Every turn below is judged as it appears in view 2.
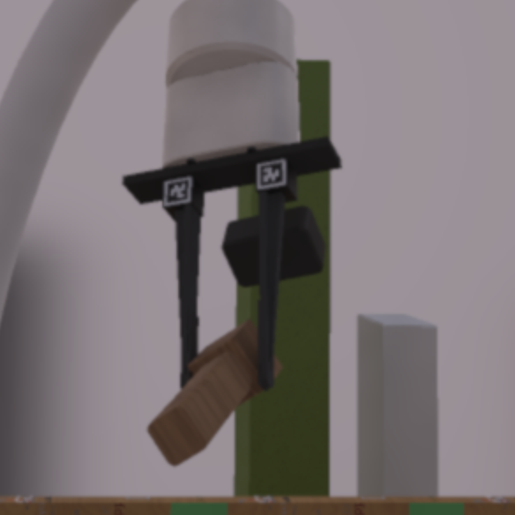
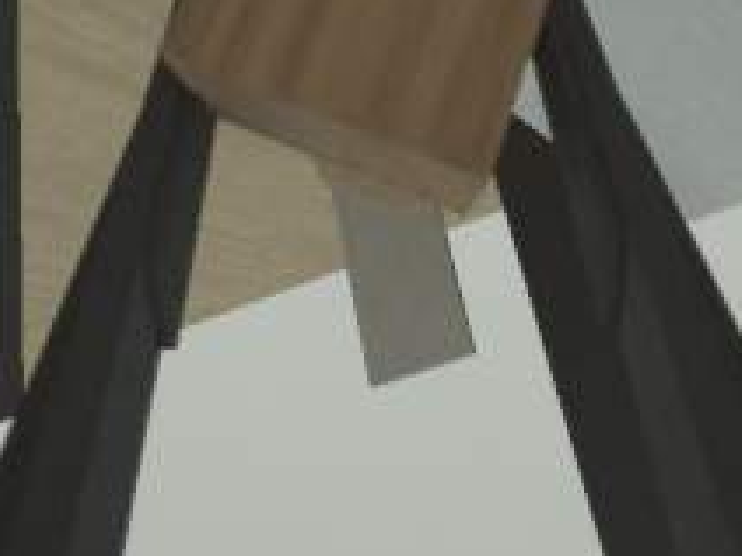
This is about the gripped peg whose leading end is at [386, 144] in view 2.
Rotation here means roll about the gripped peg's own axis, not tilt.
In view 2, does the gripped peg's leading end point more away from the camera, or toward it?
Away
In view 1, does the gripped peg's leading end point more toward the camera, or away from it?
Toward
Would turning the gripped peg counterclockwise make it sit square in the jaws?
Yes
